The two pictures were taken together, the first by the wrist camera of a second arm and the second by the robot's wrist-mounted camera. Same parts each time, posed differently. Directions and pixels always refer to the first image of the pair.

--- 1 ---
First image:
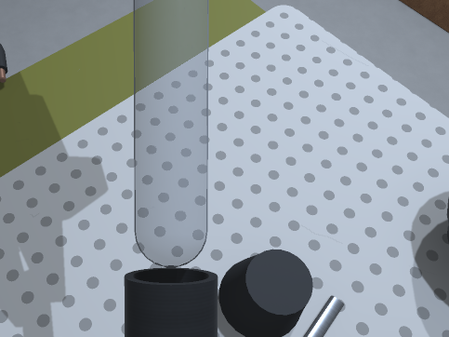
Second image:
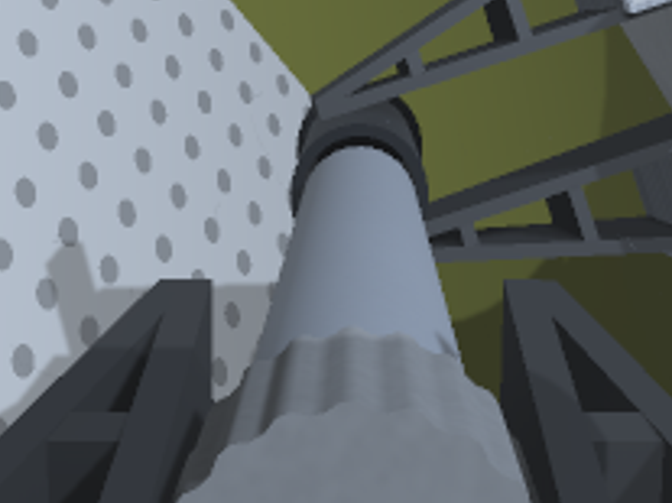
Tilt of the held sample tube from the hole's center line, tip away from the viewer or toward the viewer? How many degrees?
0°
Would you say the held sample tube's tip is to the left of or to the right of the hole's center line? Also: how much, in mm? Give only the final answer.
0.0 mm
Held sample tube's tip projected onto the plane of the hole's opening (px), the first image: [171, 275]

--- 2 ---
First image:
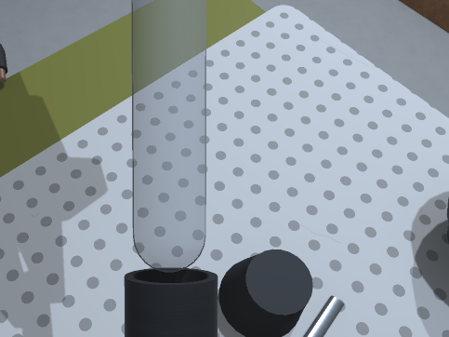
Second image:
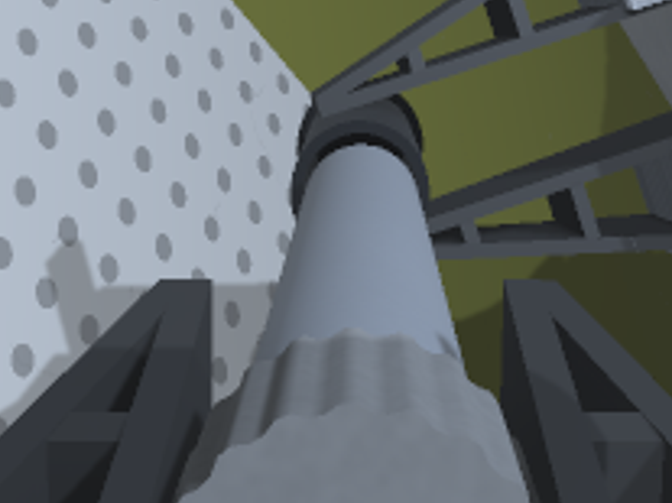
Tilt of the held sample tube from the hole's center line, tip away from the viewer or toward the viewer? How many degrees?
0°
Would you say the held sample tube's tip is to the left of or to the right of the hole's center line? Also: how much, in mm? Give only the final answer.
0.3 mm left
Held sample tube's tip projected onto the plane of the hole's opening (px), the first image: [169, 275]

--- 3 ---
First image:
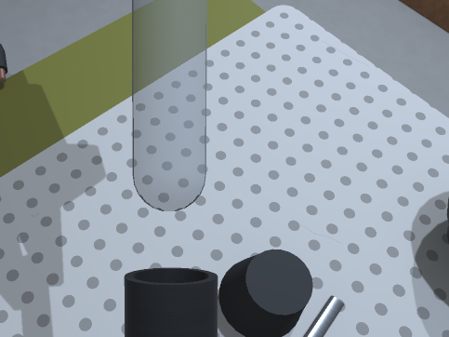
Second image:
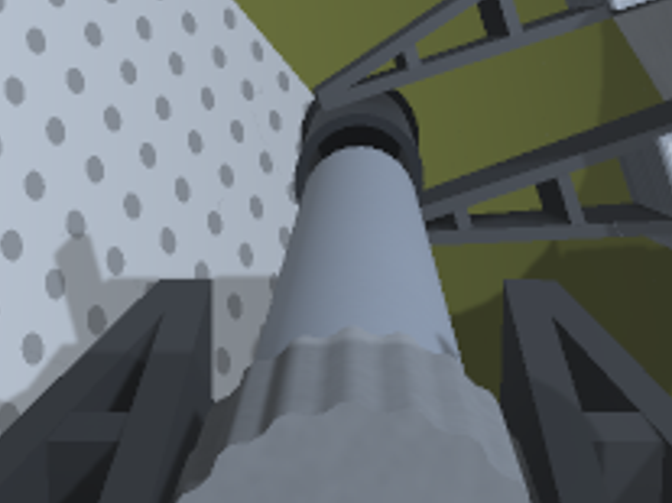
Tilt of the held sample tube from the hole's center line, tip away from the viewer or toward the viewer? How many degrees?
0°
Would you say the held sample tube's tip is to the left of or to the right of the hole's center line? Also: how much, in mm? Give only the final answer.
0.3 mm left
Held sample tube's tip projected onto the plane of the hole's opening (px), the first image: [169, 275]

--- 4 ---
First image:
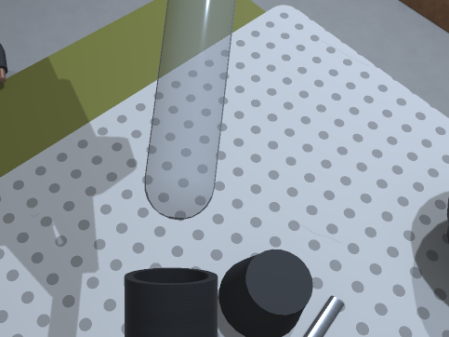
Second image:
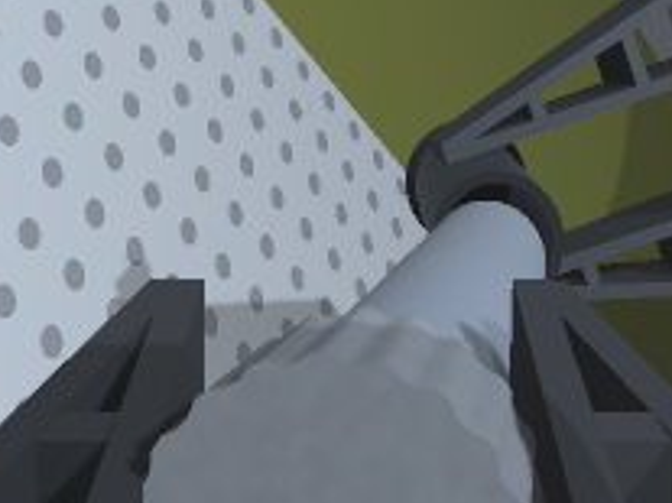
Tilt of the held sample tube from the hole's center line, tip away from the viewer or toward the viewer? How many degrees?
7° toward
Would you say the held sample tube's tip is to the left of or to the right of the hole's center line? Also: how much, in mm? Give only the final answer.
0.7 mm right
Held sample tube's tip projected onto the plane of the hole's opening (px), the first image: [175, 273]

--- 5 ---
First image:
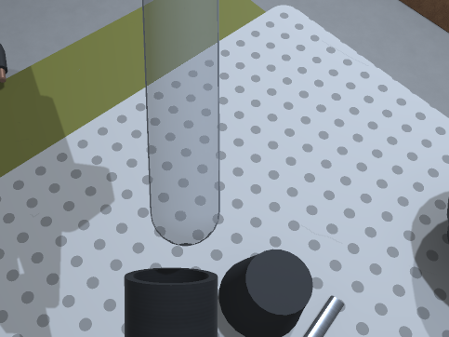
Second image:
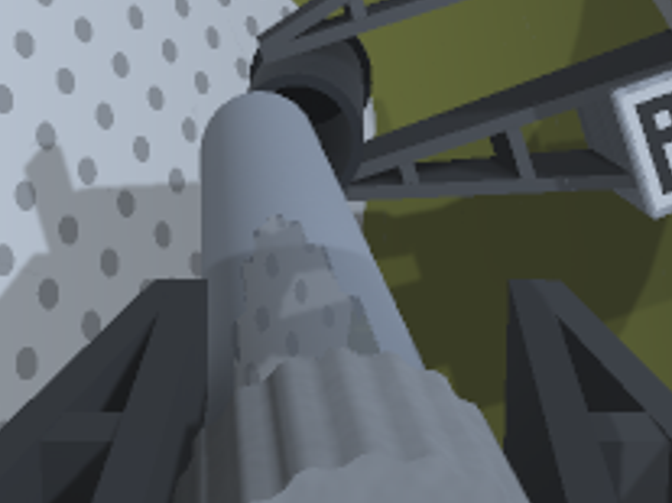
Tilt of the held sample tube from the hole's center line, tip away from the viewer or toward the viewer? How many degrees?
7° away
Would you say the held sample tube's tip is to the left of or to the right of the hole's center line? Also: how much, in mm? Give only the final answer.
2.6 mm right
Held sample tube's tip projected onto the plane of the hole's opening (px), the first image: [185, 271]

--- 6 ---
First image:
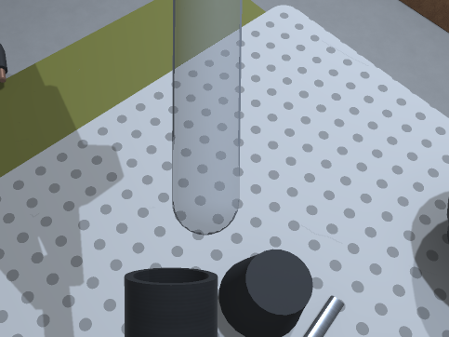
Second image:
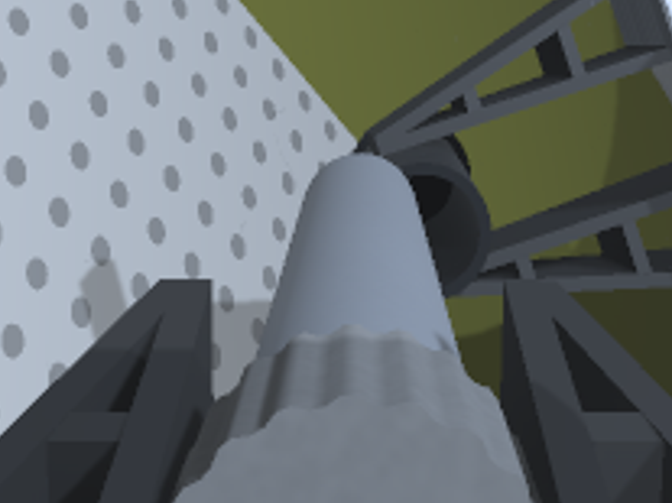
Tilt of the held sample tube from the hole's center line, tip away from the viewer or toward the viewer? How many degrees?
0°
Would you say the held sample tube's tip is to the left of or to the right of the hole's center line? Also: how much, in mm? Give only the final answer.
6.0 mm right
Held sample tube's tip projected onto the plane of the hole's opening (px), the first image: [204, 269]
